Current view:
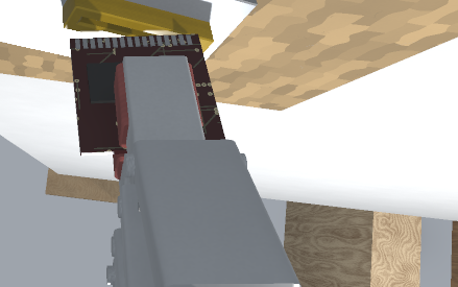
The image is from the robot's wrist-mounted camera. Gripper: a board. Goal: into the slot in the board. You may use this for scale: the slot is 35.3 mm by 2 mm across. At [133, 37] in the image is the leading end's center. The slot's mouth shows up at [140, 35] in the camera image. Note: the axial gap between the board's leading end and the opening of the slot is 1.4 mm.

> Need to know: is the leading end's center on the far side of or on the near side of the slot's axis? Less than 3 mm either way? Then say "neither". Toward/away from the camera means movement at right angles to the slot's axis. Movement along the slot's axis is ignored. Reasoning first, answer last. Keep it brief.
Leading end at [133, 37], slot at [140, 35]
Gap along the axis ≈ 1.4 mm
Pushed straight in, it lands at [133, 33]
Its miss has a component of 2.6 px to the near side
Scale that way ≈ 2.37 px/mm
Offset = 2.6 / 2.37 = 1.1 mm
Final answer: neither
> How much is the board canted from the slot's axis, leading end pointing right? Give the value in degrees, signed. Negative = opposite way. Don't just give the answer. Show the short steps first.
Leading end at [133, 37]
10 mm back along its center line: [138, 65]
If it were straight, that would be at [138, 67]
The difference has a component of 1.0 px right
At about 3.86 px/mm, that's 1.0 / 3.86 = 0.3 mm
Its back end leans asin(0.3 / 10) = 2° that way, so its leading end points left
Final answer: -2
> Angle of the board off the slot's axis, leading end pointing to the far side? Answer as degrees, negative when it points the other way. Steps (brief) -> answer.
Leading end at [133, 37]
10 mm back along its center line: [138, 65]
If it were straight, that would be at [138, 67]
The difference has a component of 0.9 px to the near side
At about 2.31 px/mm, that's 0.9 / 2.31 = 0.4 mm
Its back end leans asin(0.4 / 10) = 2° that way, so its leading end points to the far side
Final answer: 2
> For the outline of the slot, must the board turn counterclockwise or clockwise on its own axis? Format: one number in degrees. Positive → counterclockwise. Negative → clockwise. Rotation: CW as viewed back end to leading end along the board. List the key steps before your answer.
Across its leading end, its midline runs from [69, 40] to [197, 35]
Matched to the slot, that would run from [74, 23] to [189, 51]
So it's rolled about 21° counterclockwise
Final answer: -21
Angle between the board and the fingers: 4 degrees
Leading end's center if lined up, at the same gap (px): [140, 39]
